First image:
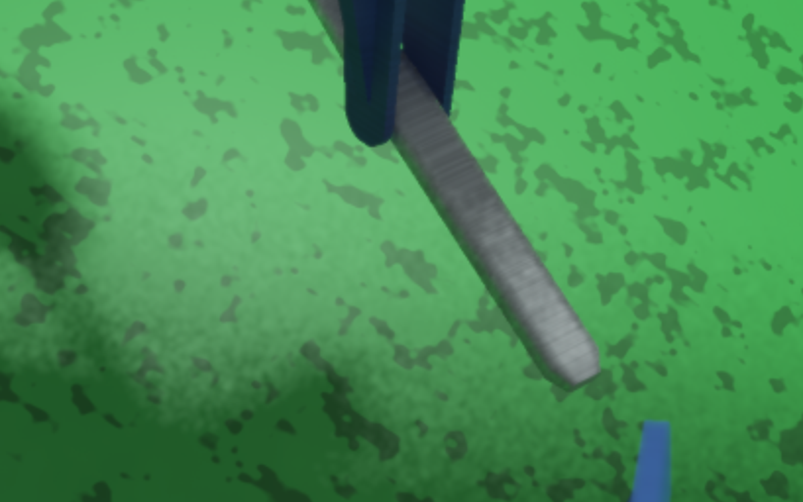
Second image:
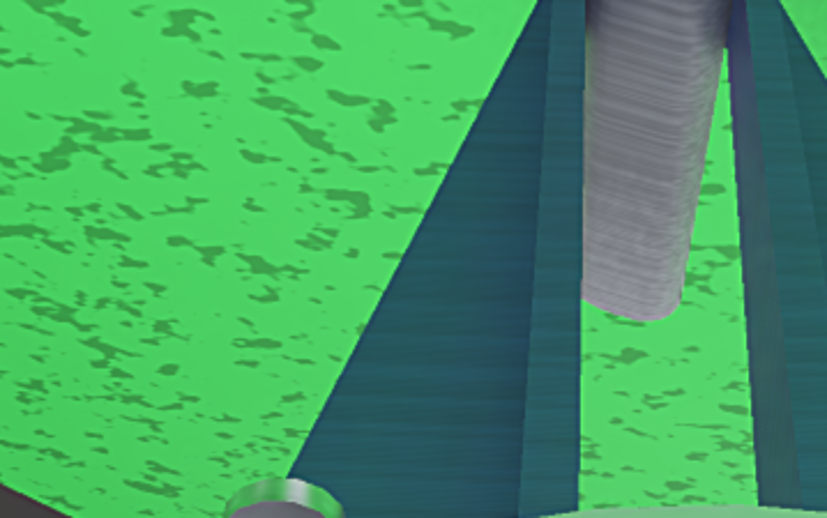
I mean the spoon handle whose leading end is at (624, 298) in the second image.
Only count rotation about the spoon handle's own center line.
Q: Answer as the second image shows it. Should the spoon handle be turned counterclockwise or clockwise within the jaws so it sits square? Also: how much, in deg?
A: 16° counterclockwise
